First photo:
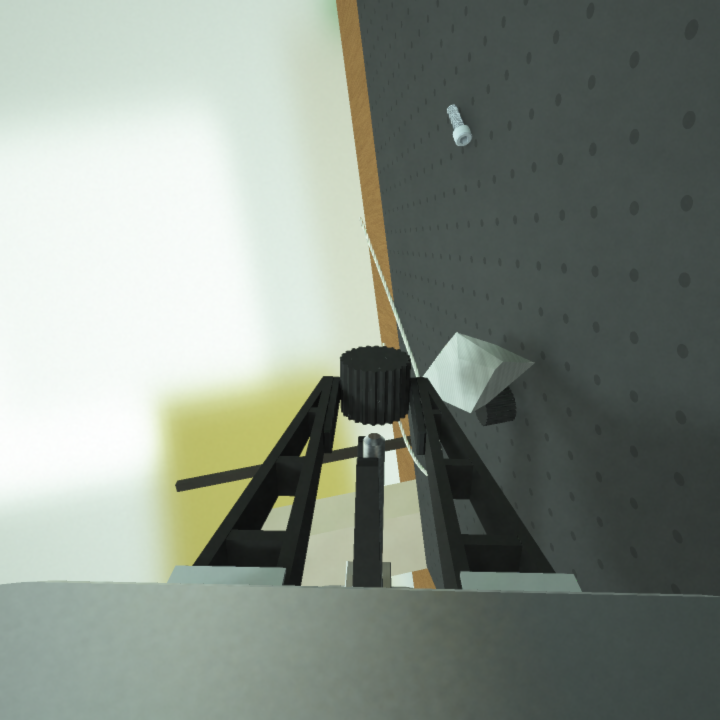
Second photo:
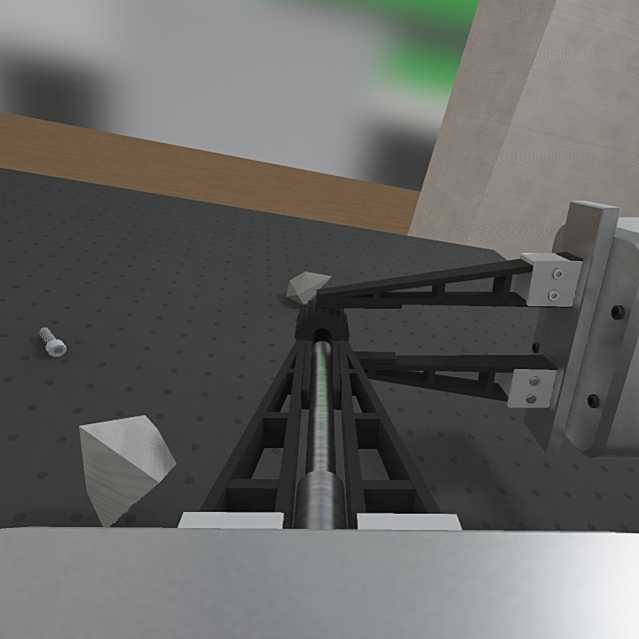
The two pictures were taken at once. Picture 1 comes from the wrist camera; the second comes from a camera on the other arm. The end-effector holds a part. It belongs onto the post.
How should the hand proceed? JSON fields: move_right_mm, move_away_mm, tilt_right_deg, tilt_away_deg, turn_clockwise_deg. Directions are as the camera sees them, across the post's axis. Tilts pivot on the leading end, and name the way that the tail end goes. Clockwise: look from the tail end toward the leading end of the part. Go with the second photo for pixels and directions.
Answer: {"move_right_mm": 0.0, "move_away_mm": 0.0, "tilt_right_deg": 0, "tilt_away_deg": 0, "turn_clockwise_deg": 0}
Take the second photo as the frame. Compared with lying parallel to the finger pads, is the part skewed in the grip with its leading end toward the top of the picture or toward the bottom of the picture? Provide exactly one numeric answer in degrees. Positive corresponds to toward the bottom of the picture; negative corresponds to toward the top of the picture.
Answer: 0
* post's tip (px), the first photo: (374, 436)
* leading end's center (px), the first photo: (374, 408)
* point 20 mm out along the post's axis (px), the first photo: (375, 377)
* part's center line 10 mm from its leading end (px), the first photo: (375, 379)
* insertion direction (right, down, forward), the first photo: [0.00, 0.93, 0.38]
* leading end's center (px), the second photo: (322, 337)
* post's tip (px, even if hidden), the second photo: (321, 348)
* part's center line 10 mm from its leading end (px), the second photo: (322, 327)
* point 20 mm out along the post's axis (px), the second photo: (322, 326)
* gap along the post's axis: 10 mm
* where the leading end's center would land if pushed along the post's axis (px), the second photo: (321, 348)
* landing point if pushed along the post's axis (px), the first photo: (374, 436)
